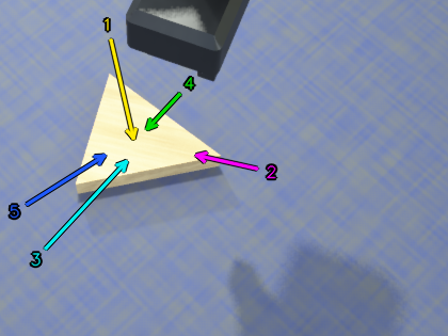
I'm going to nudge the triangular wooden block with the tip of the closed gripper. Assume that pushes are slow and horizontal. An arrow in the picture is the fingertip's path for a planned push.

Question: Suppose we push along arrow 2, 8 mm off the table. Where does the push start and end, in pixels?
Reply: From (256, 168) to (196, 155)

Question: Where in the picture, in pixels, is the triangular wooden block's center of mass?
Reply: (135, 142)

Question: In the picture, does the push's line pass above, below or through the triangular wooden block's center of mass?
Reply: Through it

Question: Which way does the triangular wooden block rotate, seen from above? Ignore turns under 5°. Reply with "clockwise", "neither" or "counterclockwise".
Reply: neither
